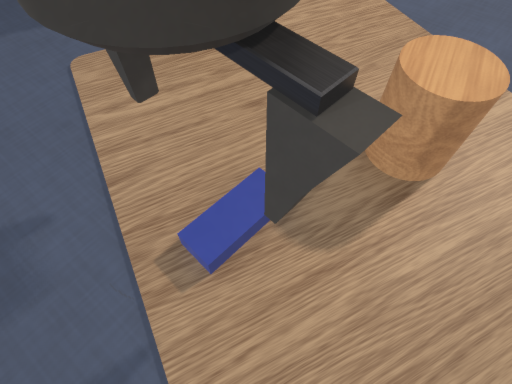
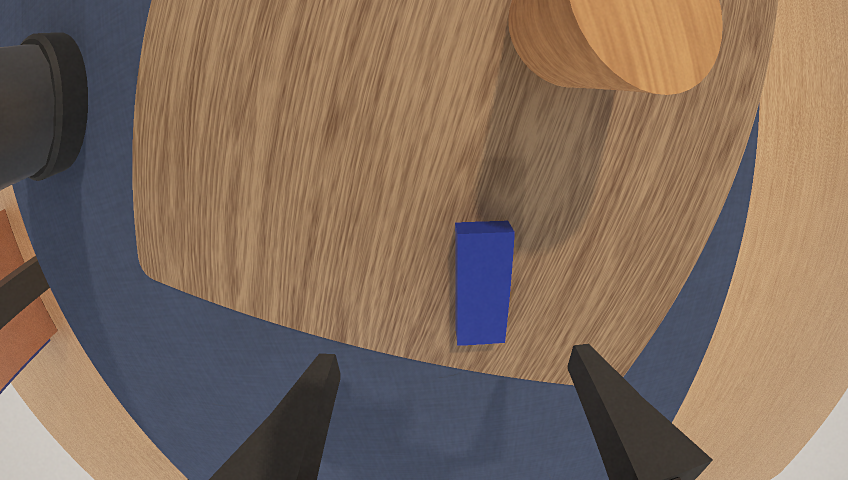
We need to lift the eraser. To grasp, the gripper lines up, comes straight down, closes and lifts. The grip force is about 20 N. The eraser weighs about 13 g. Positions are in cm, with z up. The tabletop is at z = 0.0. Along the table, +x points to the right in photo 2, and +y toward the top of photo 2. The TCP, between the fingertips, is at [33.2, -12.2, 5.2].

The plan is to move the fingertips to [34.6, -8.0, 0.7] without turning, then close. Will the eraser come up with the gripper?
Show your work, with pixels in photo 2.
Open fingertips: [384, 204] and [580, 201]
Their height above the table: 0.7 cm
Way in: clear.
Between the pads: nothing. They close 0.5 cm to the side of it.
Answer: No
